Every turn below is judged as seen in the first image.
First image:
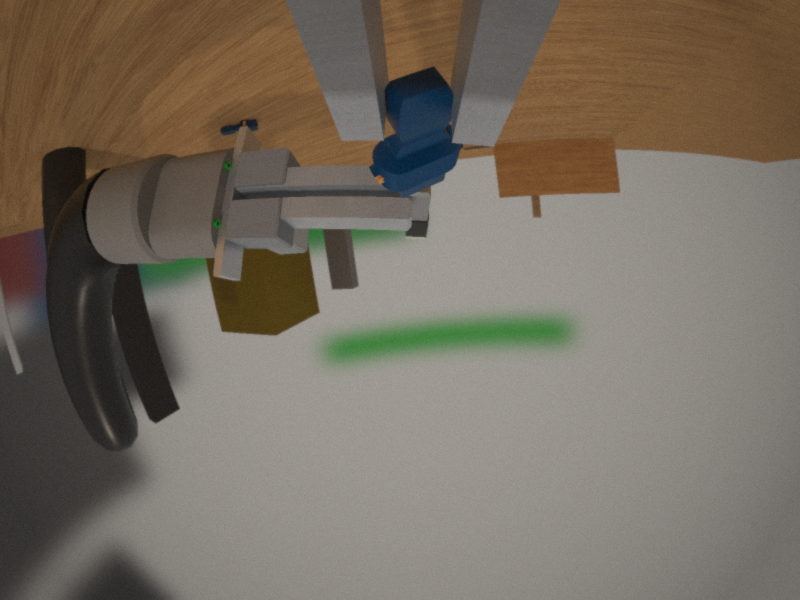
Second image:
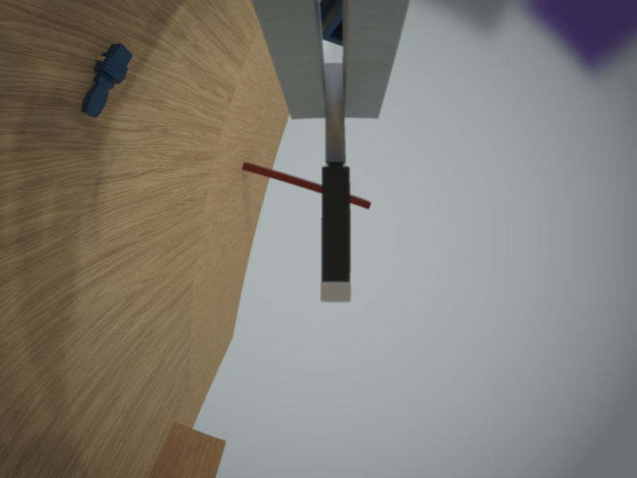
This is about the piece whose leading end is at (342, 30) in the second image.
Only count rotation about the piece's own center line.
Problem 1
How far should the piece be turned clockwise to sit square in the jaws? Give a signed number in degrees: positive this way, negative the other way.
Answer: 29
